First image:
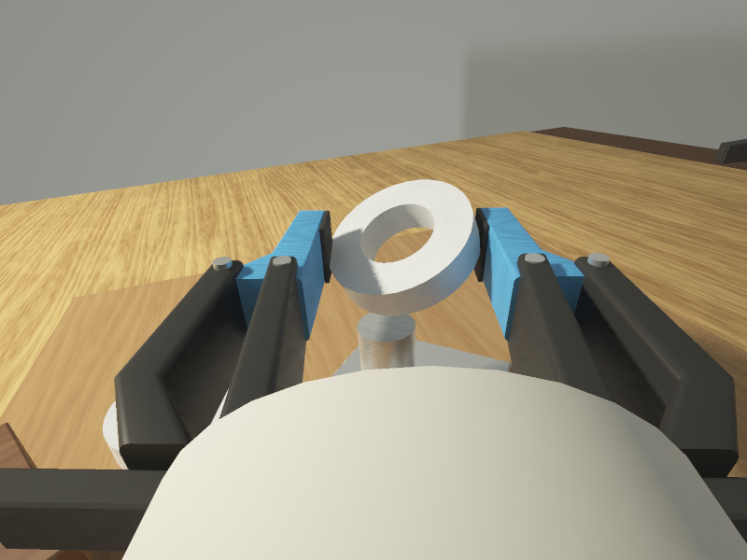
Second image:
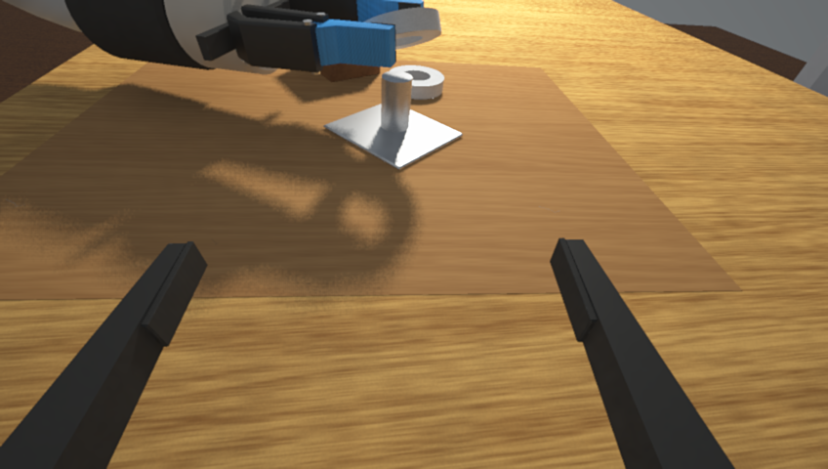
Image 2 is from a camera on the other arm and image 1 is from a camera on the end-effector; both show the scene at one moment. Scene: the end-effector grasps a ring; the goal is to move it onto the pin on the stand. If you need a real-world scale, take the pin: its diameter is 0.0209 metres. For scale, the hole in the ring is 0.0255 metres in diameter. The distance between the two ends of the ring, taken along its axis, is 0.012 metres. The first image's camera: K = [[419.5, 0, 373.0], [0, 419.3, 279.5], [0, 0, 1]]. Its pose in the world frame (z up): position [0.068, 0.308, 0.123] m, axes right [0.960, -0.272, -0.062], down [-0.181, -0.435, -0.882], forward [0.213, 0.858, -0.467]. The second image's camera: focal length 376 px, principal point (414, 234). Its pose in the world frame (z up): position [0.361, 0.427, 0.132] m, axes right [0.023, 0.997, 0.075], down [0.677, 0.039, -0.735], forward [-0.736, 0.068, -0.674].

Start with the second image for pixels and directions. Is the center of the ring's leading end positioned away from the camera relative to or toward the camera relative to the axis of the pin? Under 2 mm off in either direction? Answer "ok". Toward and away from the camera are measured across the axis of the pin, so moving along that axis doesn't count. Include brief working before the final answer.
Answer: The second image: bottom at (402, 41), pin at (397, 76)
The first image: bottom at (408, 255), pin at (386, 324)
Let g be the gap along the axis, d the offset away from the second image's camera, and s the offset to the right in the second image
s ≈ 2.3 mm
In the second image it looks 20.0 mm out along the axis: 0.94 g + 0.34 d = 20.0
In the first image it looks 8.9 mm across the axis (right is positive): -0.97 d - 0.26 s = 8.9
Solving: g = 24.8 mm, d = -9.8 mm
=> toward

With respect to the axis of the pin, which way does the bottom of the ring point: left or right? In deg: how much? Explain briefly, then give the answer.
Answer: Bottom at (402, 41)
10 mm back along its center line: (399, 23)
If it were straight, that would be at (403, 23)
The difference has a component of 4.0 px left
At about 1.67 px/mm, that's 4.0 / 1.67 = 2.4 mm
Its tail end leans asin(2.4 / 10) = 14° that way, so its bottom points right
=> right, 14 deg

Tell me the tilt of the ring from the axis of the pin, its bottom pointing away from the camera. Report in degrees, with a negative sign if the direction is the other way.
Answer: -25
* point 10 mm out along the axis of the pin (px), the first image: (384, 300)
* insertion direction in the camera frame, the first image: [0.06, 0.88, 0.47]
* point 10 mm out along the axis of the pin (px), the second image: (397, 61)
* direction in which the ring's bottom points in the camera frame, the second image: [0.18, 0.94, 0.30]
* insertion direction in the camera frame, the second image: [-0.07, 0.74, 0.67]
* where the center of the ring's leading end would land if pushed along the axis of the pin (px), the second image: (400, 82)
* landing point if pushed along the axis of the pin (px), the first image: (409, 316)

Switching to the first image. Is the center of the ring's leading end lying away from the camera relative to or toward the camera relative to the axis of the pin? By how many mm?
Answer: away, 5.1 mm

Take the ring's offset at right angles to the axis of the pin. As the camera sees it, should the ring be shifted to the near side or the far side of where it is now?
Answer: the near side
